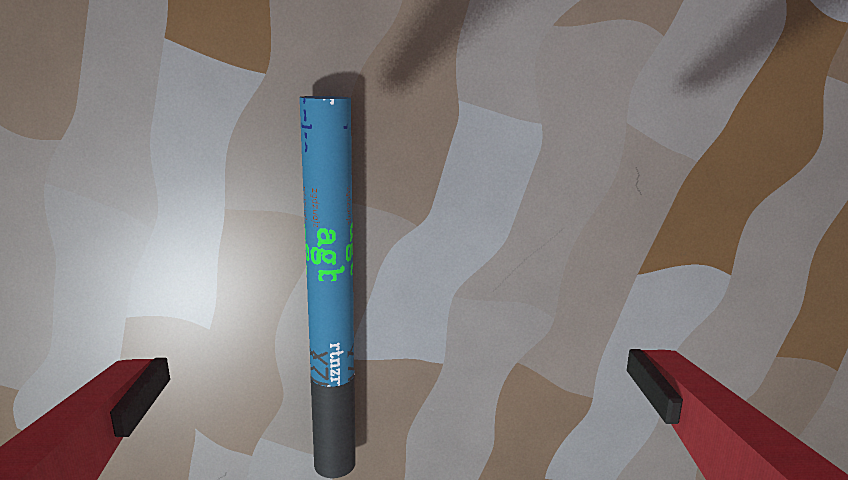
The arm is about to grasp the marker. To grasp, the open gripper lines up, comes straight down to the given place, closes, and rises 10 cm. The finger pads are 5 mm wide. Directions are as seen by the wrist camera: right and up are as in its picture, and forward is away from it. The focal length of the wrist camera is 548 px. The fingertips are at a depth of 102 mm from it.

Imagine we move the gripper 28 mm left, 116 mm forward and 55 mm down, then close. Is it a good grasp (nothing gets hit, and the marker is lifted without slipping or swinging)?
Yes.

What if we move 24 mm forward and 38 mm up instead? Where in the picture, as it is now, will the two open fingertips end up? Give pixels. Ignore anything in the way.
(218, 176) and (588, 174)
